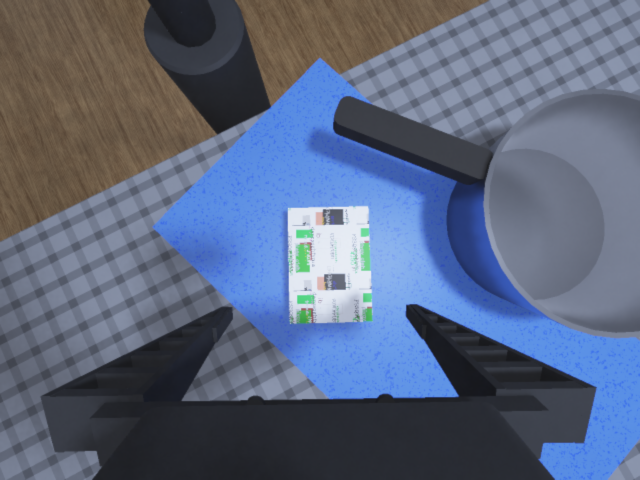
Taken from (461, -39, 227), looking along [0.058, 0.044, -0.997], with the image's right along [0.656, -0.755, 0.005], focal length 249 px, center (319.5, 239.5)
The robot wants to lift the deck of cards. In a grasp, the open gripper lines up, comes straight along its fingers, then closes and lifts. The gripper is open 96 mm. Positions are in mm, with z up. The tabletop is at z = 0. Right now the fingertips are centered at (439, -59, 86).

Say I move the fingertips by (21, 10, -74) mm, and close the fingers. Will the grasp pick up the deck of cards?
Yes
